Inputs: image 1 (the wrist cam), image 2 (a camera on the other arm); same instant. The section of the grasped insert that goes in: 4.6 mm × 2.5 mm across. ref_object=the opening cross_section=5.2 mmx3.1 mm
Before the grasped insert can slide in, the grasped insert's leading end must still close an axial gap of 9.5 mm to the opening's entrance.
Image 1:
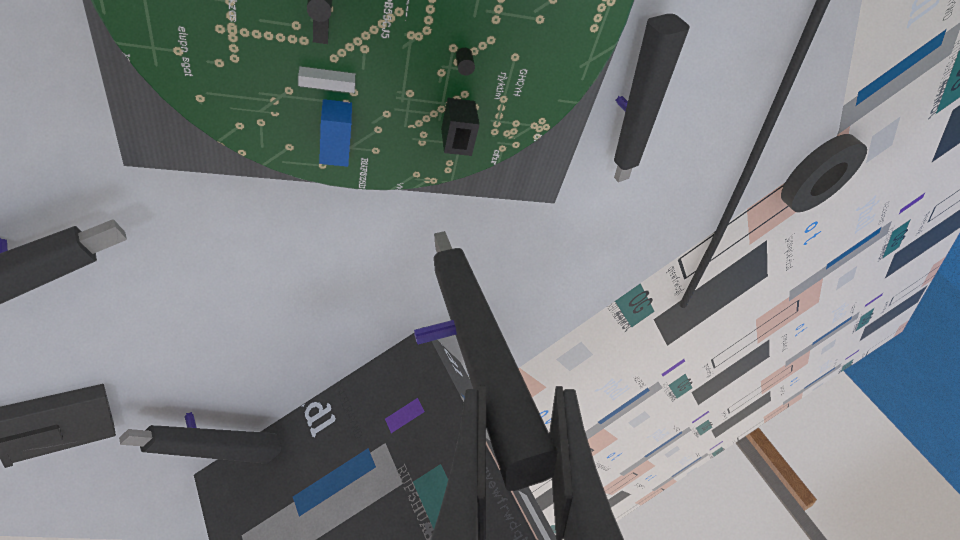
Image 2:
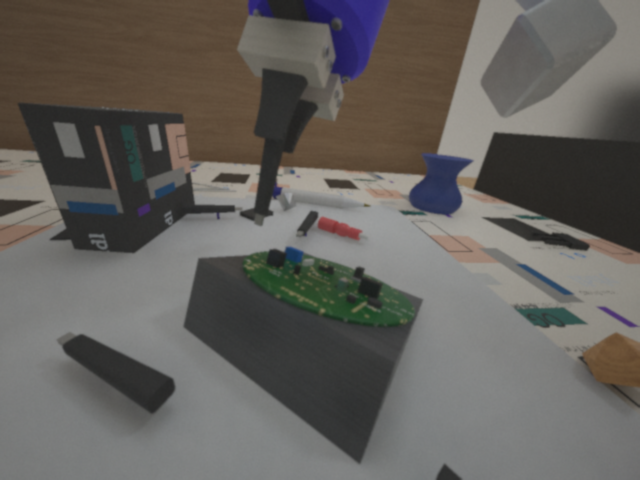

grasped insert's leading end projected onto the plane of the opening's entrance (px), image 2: [254, 240]
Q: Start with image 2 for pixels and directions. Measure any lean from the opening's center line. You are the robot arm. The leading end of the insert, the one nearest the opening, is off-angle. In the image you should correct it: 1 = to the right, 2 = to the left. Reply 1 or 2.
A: 2
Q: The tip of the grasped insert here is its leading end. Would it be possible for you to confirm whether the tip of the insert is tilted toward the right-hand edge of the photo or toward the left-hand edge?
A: It is tilted toward the right-hand edge.
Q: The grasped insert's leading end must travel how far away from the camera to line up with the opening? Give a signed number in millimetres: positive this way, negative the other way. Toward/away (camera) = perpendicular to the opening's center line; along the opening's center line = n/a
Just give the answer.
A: -14
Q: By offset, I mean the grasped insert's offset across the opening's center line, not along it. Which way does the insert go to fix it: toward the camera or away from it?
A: Toward the camera, 14 mm.
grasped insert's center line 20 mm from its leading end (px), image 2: [264, 192]
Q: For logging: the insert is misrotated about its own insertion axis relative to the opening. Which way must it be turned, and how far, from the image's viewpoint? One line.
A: clockwise 13 degrees
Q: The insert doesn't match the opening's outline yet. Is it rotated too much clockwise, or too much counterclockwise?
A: It's rotated too much counterclockwise.
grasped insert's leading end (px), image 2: [258, 224]
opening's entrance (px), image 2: [278, 251]
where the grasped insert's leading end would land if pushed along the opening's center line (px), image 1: [437, 209]
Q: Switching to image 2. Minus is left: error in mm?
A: -15 mm
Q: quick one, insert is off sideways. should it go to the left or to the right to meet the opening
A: to the right
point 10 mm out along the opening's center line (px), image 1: [466, 170]
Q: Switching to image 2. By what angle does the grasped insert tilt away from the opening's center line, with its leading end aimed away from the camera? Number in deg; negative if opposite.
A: 11
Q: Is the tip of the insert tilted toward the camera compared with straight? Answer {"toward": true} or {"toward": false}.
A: {"toward": false}
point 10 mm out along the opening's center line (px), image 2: [282, 233]
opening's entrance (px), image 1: [461, 139]
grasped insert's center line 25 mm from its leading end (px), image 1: [473, 323]
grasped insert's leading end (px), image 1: [440, 239]
